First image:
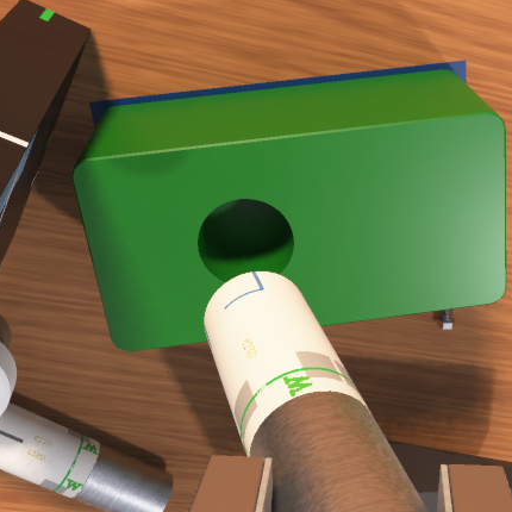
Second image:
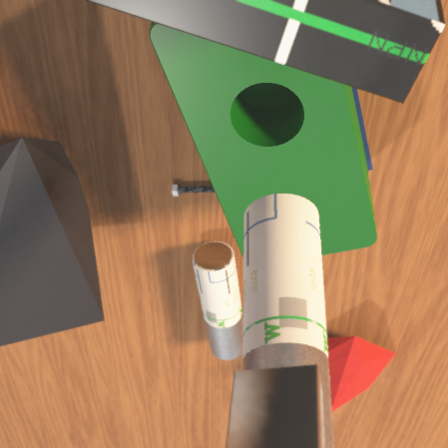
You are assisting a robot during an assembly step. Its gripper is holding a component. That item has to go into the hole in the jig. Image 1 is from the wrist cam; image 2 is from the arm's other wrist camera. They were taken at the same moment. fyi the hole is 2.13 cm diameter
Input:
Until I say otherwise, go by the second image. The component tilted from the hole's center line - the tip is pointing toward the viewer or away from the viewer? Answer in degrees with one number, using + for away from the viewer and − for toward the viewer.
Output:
-10.8

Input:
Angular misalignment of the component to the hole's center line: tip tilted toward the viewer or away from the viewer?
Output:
toward

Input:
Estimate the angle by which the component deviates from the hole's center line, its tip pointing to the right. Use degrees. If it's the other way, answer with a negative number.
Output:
-1.4

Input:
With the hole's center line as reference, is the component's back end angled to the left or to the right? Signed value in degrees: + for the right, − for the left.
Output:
+1.4

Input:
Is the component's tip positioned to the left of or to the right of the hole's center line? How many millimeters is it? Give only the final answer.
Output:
right, 4.0 mm

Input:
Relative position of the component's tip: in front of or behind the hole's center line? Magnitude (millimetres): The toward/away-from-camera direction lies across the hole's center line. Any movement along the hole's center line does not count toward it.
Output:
behind, 0.7 mm
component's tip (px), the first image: (255, 317)
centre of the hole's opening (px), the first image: (246, 243)
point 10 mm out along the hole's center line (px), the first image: (246, 262)
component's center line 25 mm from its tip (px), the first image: (289, 392)
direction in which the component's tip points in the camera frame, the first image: [-0.31, -0.43, 0.85]
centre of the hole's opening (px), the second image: (267, 115)
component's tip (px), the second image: (281, 216)
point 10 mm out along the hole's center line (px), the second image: (266, 136)
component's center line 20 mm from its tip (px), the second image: (283, 285)
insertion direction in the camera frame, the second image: [0.00, -0.74, 0.68]
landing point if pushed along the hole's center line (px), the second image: (281, 118)
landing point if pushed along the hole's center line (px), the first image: (251, 227)

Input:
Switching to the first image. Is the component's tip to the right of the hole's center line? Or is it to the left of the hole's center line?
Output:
right
